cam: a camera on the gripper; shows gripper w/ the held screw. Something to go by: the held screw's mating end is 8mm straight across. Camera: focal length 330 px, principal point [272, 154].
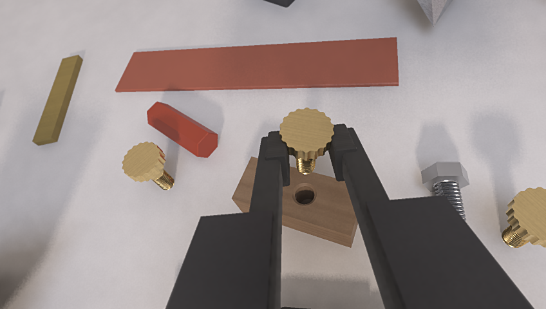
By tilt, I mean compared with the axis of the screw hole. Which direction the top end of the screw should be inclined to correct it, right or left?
It should be inclined to the left.
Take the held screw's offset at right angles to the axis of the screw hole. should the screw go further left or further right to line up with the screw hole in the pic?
further left
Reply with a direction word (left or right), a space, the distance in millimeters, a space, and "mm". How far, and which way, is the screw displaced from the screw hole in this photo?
right 3.5 mm
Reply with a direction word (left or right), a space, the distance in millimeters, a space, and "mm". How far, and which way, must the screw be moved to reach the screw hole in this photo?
left 3.5 mm
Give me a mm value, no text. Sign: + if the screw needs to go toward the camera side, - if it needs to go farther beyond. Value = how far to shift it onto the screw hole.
9.2
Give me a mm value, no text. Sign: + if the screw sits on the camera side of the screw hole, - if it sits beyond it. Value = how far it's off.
-9.2
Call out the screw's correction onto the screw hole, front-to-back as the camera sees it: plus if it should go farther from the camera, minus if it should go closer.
-9.2 mm
